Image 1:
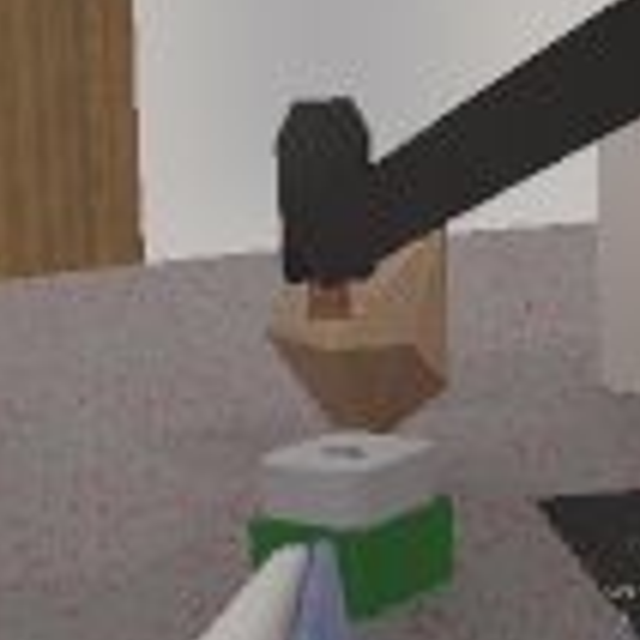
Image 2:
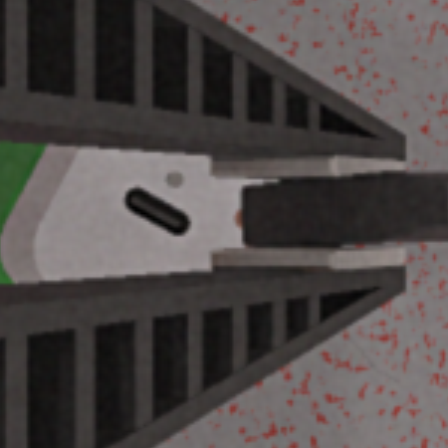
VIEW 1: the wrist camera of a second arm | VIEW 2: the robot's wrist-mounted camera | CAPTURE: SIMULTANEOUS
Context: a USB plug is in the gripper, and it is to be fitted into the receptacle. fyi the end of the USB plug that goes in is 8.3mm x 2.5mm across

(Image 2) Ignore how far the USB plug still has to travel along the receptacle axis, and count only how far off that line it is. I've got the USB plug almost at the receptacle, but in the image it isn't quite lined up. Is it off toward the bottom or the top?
bottom

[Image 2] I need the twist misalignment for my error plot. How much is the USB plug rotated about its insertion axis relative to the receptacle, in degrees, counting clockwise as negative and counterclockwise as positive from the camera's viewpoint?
28°

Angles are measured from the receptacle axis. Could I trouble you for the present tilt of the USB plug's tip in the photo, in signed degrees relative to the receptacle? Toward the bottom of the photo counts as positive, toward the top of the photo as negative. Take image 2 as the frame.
+2°

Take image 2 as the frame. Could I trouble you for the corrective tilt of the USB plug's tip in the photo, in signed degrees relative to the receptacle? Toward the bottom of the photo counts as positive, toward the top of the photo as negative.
-2°

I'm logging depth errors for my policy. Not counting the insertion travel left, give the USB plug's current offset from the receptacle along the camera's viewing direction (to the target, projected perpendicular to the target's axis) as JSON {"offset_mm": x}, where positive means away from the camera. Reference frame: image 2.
{"offset_mm": 1}

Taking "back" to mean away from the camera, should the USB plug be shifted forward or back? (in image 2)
forward
